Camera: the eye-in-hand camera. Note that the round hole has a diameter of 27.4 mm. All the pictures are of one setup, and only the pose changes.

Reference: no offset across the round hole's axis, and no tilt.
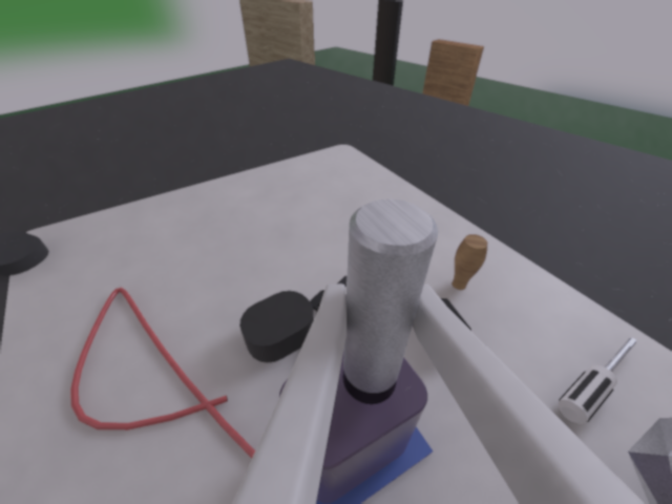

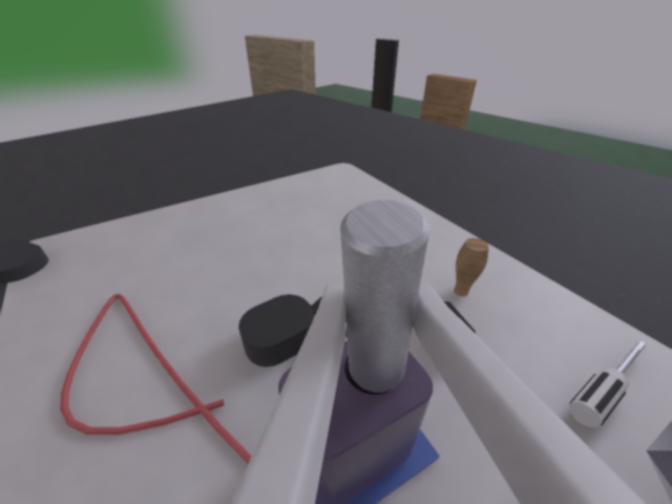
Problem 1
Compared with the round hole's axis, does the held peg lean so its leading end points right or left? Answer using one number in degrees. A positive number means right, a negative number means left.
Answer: +2

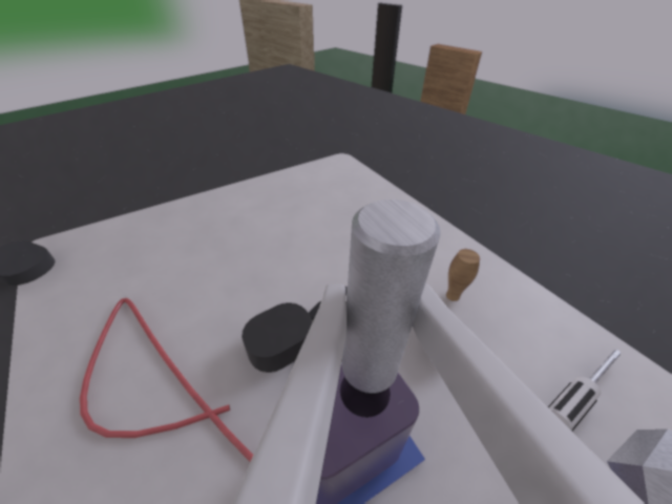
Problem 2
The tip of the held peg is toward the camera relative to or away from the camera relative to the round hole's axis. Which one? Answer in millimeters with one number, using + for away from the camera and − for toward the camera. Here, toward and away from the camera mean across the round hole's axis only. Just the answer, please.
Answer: +0.1
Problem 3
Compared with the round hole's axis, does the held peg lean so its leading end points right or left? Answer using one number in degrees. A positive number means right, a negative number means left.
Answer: -1

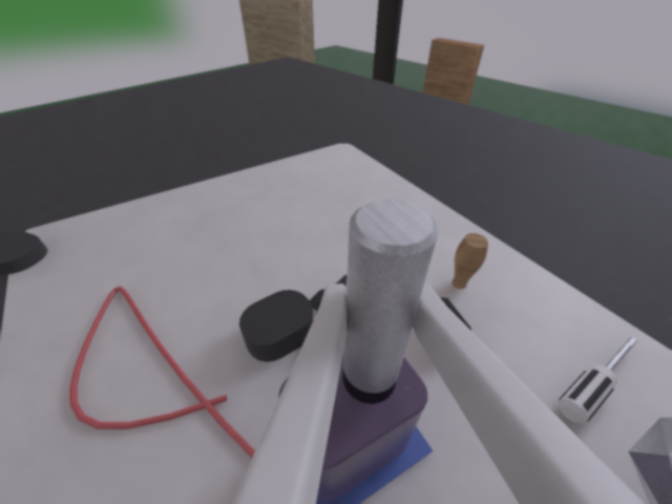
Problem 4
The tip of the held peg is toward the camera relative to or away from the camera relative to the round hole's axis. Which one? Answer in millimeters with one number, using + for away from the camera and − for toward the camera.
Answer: +0.2
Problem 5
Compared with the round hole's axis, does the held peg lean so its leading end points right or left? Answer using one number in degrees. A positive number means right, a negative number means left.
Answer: 0

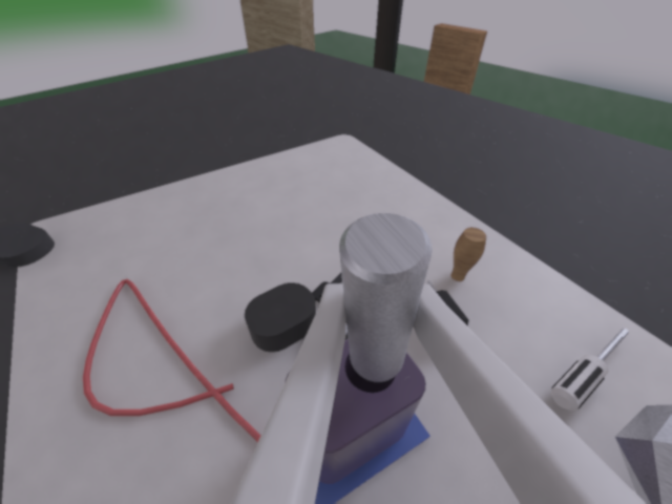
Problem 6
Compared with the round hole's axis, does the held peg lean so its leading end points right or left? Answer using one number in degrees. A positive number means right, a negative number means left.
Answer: +3

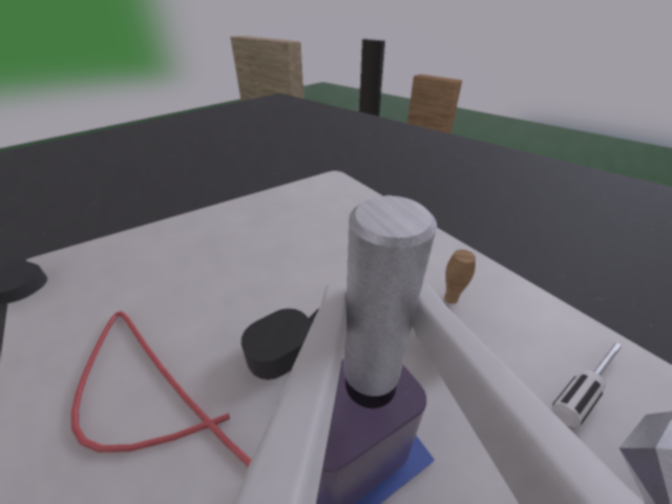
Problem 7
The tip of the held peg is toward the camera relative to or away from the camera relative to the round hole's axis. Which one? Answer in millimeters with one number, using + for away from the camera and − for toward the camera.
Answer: -5.1
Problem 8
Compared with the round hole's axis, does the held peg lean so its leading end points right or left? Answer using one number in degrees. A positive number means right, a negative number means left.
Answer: 0

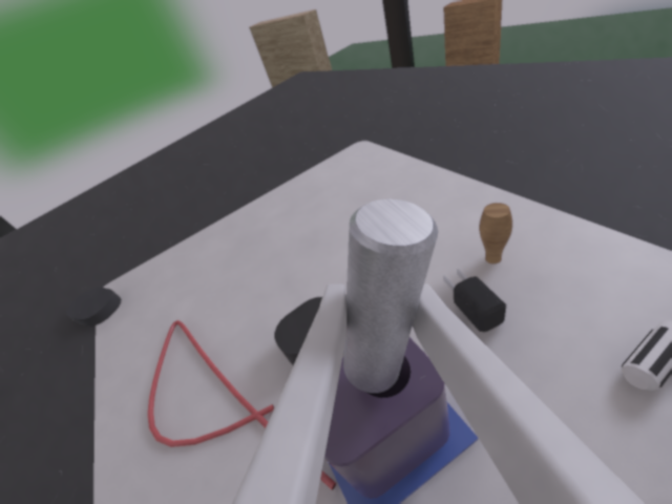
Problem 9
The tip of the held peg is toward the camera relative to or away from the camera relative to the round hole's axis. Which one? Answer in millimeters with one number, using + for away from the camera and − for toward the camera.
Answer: -0.9
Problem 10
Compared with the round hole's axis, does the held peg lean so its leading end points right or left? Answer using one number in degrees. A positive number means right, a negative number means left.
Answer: -15

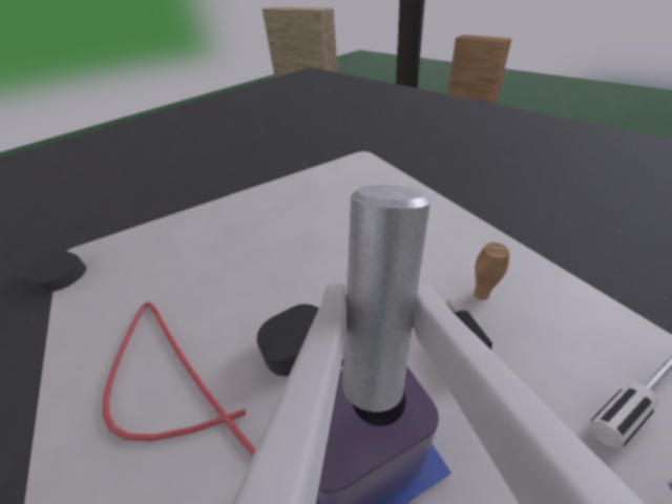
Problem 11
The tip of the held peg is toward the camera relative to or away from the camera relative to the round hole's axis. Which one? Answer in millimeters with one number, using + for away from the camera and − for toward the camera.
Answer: -5.5
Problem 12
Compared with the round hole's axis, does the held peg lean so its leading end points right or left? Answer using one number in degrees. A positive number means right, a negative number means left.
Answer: -4
